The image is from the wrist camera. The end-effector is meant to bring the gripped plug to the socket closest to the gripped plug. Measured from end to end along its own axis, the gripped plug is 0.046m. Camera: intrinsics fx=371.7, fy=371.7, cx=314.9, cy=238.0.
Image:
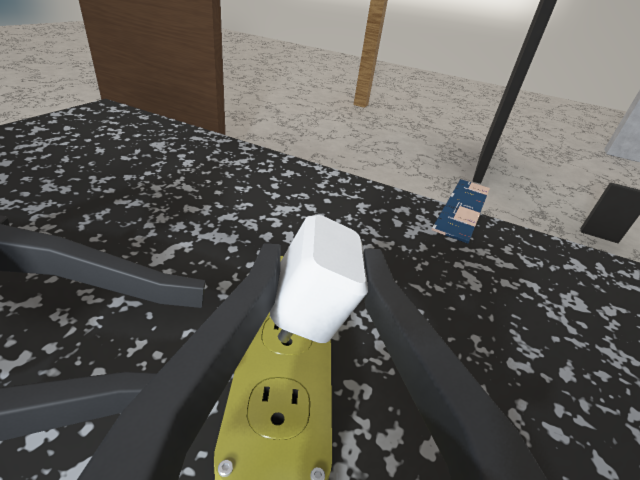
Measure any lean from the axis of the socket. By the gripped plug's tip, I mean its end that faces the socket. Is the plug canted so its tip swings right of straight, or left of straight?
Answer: Left

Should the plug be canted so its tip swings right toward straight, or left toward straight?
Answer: Right

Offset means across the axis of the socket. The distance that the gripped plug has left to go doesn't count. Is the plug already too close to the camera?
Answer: No

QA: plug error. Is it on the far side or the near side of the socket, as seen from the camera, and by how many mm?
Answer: Far side, 13.2 mm
